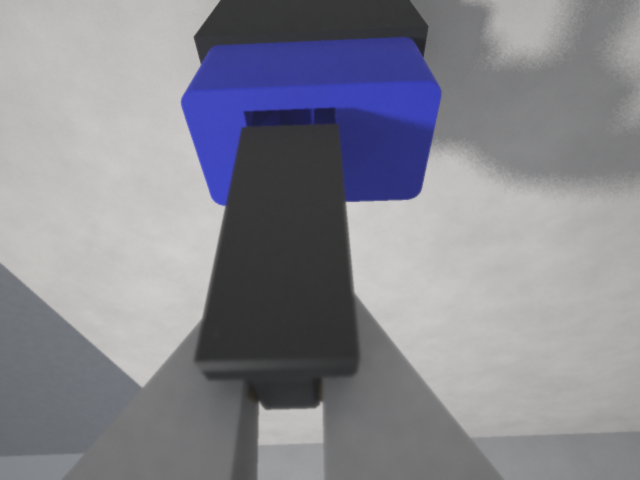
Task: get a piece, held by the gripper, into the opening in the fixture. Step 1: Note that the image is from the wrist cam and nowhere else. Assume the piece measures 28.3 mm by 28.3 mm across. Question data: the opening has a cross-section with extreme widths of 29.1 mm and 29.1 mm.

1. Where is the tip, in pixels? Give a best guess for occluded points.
(294, 161)

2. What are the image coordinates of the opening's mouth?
(293, 149)

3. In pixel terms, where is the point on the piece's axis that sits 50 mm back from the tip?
(288, 297)

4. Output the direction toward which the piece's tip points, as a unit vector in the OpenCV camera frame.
[-0.02, -0.78, 0.63]

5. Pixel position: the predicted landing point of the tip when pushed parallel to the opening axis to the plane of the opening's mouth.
(295, 147)

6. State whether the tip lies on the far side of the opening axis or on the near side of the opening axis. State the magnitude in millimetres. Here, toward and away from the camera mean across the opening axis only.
near side, 1 mm

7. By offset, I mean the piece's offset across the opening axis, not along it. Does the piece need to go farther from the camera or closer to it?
Farther from the camera, by 1 mm.

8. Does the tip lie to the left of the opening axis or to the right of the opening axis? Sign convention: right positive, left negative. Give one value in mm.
0

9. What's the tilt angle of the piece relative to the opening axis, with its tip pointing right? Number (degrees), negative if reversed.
-1

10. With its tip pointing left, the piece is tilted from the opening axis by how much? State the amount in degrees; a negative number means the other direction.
1

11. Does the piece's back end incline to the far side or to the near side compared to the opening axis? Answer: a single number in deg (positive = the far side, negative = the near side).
5
